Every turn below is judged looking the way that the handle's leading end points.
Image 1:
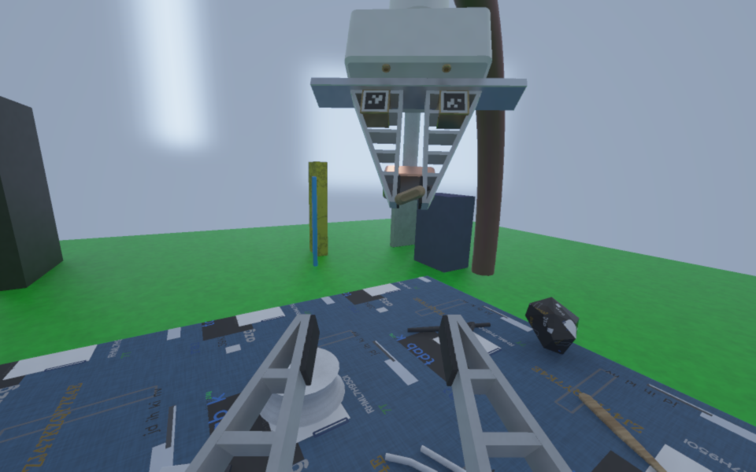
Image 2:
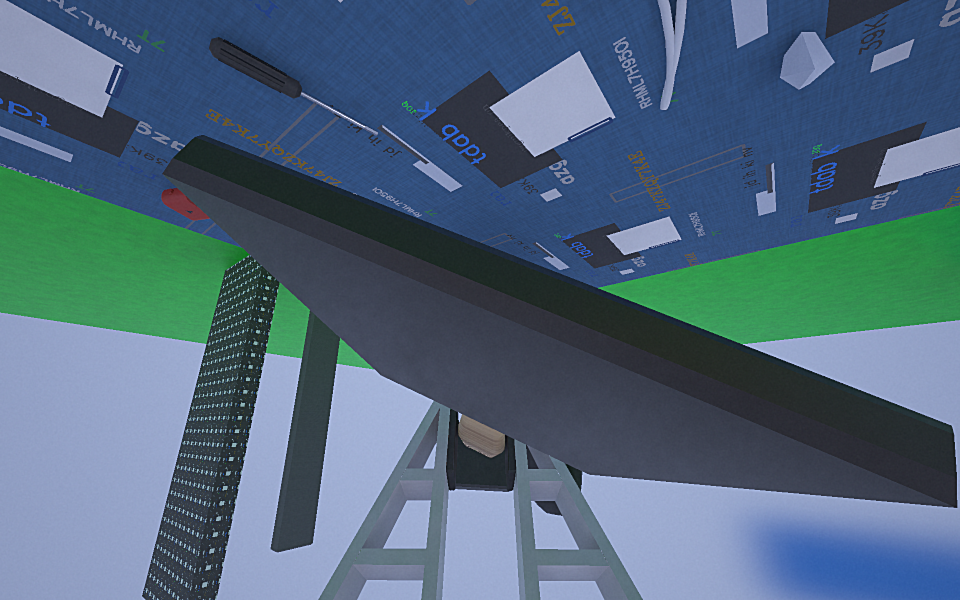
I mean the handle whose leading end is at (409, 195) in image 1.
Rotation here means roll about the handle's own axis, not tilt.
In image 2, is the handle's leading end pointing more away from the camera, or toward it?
Away

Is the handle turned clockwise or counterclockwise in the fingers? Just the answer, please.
Clockwise

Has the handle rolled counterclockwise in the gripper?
No
